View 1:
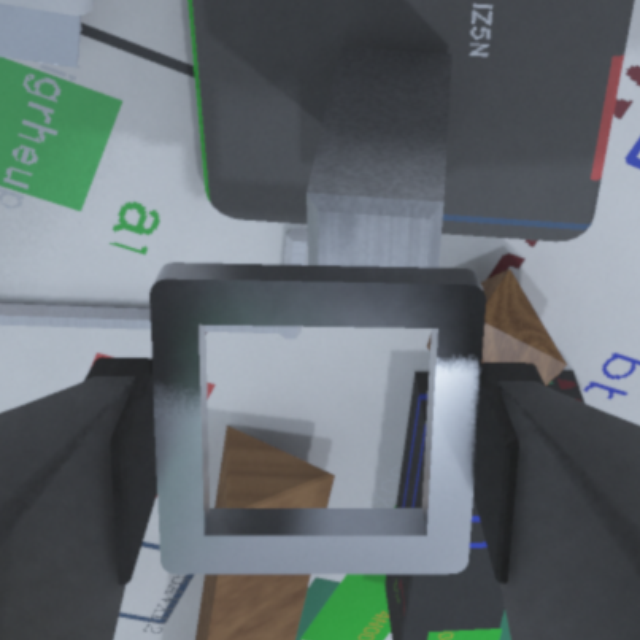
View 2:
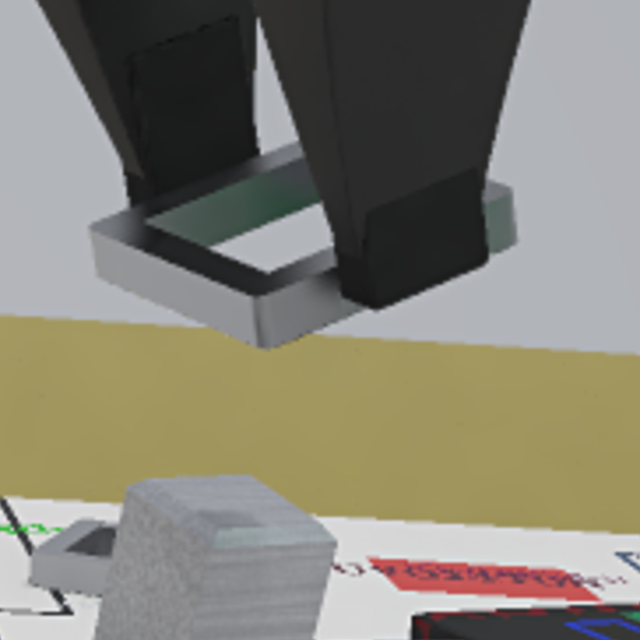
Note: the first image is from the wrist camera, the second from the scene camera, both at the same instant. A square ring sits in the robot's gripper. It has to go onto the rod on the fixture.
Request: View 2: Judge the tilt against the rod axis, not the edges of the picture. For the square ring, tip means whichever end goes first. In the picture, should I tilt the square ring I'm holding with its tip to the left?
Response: Yes
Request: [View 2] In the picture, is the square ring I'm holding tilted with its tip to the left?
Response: No
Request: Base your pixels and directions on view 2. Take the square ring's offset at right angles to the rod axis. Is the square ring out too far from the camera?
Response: No
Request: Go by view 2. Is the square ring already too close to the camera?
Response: Yes
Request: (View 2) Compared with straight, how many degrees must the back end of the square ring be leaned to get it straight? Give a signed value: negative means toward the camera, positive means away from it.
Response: +9°
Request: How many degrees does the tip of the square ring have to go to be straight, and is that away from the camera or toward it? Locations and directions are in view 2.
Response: 9°, toward the camera
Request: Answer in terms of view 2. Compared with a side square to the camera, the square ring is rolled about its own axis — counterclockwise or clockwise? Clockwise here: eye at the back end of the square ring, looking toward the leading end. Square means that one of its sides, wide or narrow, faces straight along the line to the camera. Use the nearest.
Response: counterclockwise
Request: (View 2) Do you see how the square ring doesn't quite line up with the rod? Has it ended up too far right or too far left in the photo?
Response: It's ended up too far right.
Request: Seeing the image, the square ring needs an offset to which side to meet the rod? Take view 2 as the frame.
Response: The left
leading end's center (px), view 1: (318, 411)
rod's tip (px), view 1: (372, 260)
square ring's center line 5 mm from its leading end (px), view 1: (318, 428)
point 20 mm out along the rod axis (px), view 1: (360, 347)
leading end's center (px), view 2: (302, 260)
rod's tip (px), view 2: (234, 500)
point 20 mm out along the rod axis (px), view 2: (268, 357)
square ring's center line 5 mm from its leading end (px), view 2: (296, 223)
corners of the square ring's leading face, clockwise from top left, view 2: (91, 277), (335, 177), (525, 243), (265, 353)
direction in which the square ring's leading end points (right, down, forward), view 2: [0.22, 0.88, 0.43]
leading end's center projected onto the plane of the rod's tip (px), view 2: (242, 513)
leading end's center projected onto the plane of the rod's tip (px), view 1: (345, 249)
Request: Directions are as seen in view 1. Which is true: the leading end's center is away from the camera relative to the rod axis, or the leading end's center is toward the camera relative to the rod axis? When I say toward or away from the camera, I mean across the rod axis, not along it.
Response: toward
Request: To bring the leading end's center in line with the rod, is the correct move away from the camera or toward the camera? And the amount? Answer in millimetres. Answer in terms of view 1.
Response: 1.2 mm away
